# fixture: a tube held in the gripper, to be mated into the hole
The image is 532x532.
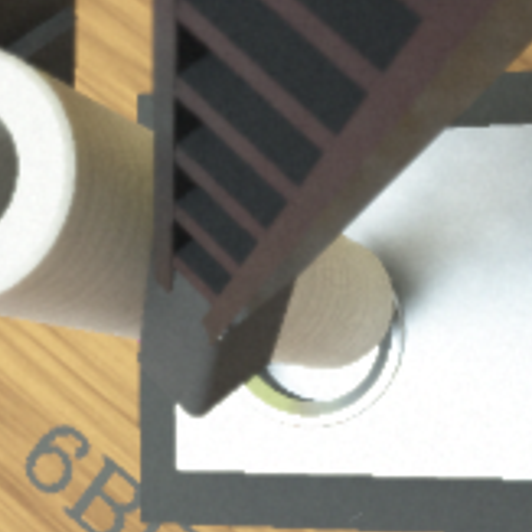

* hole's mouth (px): [307, 333]
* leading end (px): [324, 302]
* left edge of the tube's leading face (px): [258, 303]
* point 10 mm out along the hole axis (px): [293, 333]
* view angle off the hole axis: 10°
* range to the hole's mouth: 21.2 cm
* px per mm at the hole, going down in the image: 7.5
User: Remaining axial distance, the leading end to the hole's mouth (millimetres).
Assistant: Can't tell exactly from nearly end-on: probably 0 to 19 mm. A side view would help.
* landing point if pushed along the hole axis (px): [335, 303]
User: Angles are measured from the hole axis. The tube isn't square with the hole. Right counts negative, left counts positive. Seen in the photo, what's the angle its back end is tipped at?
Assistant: 4°
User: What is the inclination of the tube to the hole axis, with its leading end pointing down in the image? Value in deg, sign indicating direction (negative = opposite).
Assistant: 4
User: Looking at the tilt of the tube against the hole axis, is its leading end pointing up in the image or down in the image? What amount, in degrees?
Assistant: down, 4°
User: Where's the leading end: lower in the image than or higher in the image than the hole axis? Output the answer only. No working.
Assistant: higher
